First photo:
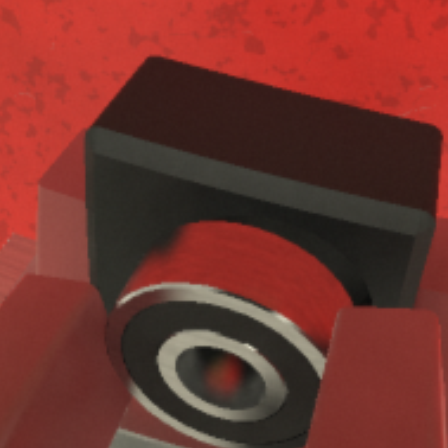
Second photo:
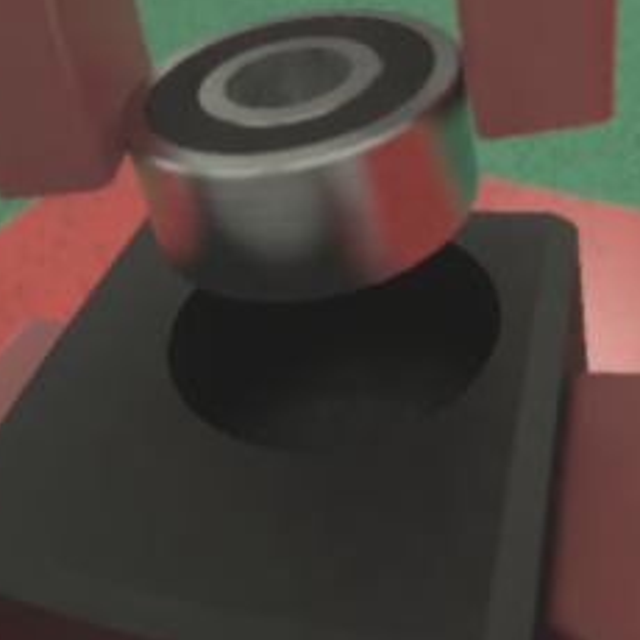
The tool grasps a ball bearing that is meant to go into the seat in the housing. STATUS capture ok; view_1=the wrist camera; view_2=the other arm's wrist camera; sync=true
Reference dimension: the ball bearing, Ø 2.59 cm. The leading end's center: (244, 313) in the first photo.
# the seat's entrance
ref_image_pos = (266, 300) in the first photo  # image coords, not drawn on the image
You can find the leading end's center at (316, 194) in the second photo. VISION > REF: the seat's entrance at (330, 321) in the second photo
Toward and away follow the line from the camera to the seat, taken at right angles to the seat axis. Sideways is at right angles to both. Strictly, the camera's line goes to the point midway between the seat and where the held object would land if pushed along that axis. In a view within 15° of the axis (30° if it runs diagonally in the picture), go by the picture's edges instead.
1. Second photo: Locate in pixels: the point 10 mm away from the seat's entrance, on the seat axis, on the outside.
(303, 216)

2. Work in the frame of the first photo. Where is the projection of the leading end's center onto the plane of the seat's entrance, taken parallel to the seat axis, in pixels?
(260, 267)

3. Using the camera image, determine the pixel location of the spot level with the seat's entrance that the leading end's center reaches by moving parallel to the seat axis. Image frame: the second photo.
(335, 276)

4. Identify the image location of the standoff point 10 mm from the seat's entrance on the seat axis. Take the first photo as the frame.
(248, 358)

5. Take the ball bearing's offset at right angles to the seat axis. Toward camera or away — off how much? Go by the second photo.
5.4 mm away from the camera.

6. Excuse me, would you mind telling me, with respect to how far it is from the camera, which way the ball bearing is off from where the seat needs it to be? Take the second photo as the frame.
Too far from the camera

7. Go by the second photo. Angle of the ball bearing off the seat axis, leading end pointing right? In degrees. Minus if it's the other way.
+1

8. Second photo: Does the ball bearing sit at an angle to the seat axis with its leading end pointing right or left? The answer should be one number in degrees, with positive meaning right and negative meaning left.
+1

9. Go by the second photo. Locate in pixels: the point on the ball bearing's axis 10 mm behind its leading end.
(288, 78)
